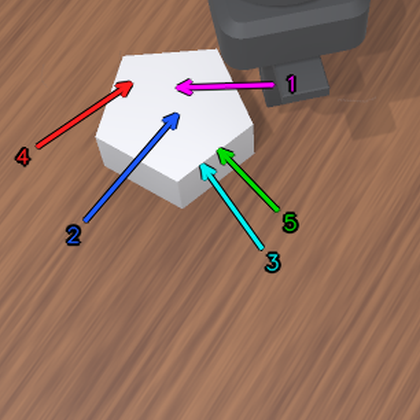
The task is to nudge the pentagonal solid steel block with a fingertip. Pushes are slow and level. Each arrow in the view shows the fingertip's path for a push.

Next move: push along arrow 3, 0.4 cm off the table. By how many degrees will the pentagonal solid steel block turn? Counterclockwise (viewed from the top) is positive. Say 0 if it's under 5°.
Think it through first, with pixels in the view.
The push goes from [261, 247] to [202, 166].
In the view, it goes mostly up.
The center of mass is at [175, 123]. Projected to the push's height, it's at [177, 133].
The push's line passes through the center of mass.
Pushing up, through the center of mass, slides it with almost no turn.
Answer: 0
